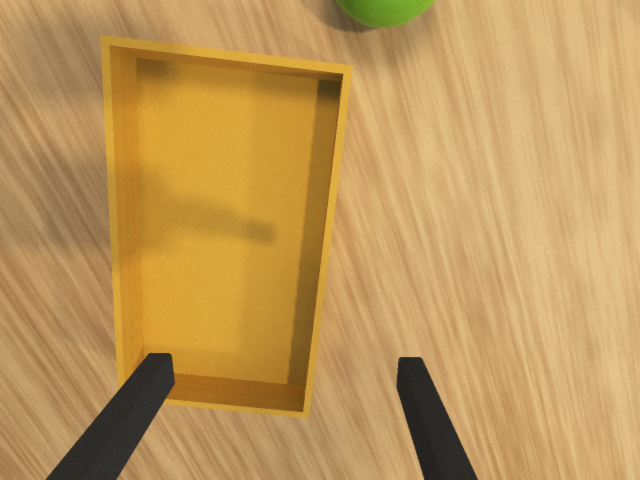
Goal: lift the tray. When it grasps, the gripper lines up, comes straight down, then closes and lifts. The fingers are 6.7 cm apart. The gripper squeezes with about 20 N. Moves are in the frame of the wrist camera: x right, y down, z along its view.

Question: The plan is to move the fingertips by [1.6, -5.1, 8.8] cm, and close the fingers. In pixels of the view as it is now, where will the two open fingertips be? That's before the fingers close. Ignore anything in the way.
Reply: [268, 217] and [390, 219]

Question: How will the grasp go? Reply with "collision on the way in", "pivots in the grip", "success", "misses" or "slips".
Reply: success

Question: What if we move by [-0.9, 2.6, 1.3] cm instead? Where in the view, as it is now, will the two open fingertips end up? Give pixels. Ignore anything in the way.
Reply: [165, 428] and [361, 432]

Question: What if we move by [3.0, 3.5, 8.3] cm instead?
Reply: [293, 375] and [417, 377]

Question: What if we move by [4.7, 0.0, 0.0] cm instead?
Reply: [331, 366] and [552, 369]

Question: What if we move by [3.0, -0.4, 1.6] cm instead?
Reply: [279, 338] and [471, 341]

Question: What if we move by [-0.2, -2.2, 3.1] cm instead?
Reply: [203, 282] and [374, 284]

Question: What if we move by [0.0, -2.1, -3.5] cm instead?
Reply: [107, 324] and [432, 329]

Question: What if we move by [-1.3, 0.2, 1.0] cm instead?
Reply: [148, 363] and [350, 366]
